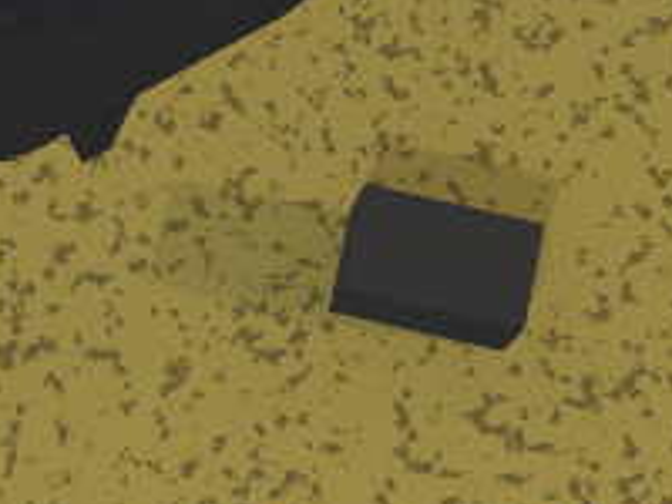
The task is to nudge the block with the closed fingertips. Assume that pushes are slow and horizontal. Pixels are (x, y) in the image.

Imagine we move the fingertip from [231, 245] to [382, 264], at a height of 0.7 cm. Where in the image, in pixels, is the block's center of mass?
[434, 268]

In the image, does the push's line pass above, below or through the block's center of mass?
Through it

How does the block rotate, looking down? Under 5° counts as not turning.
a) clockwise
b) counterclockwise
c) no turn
c
